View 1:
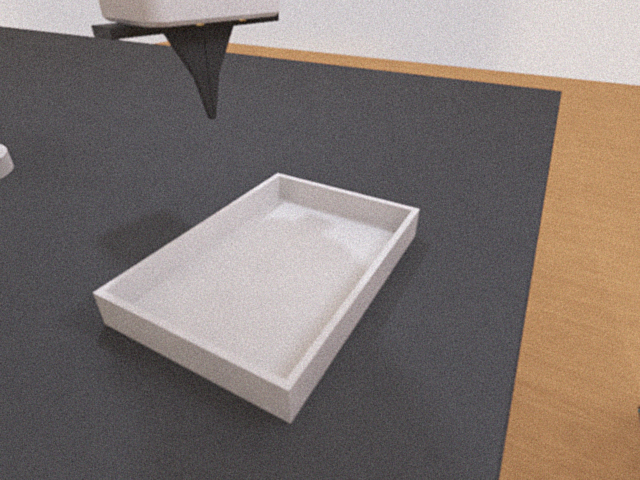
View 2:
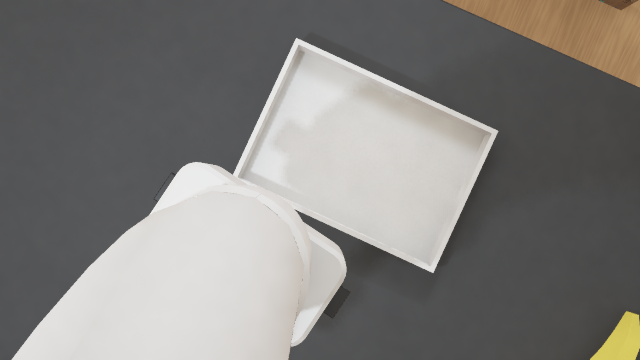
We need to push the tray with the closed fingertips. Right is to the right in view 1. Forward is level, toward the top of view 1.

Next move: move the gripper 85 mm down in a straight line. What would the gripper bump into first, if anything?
The table
